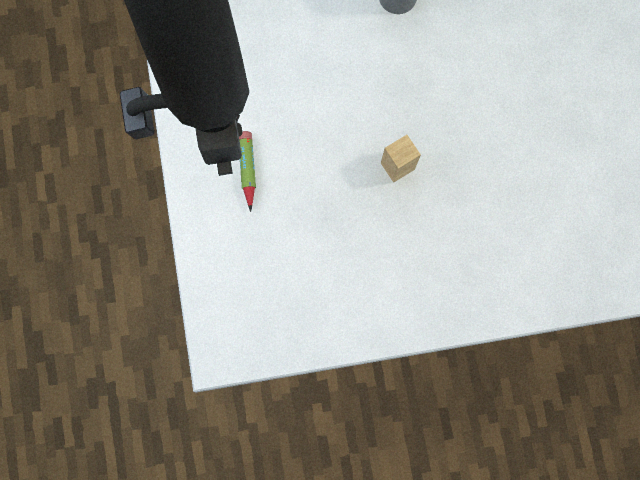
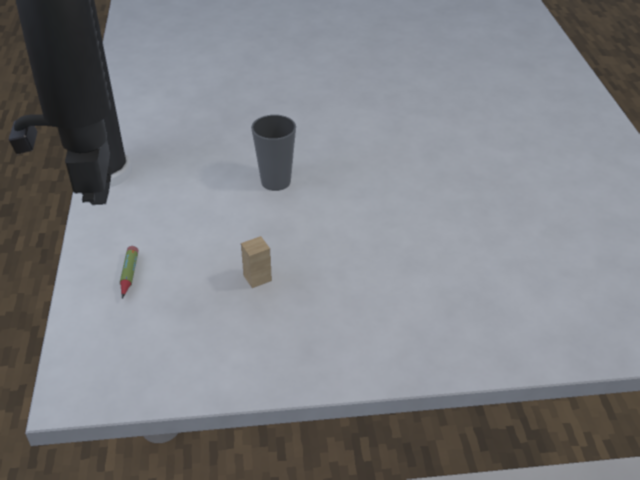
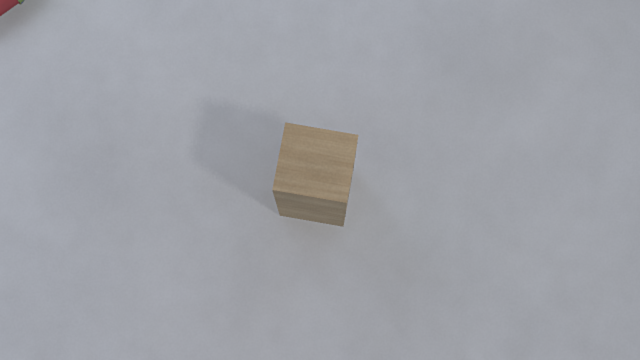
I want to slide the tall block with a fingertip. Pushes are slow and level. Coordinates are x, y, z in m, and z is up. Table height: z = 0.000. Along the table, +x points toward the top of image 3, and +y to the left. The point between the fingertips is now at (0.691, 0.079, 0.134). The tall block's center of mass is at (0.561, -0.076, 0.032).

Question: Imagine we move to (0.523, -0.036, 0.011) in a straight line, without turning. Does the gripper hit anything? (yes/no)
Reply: yes
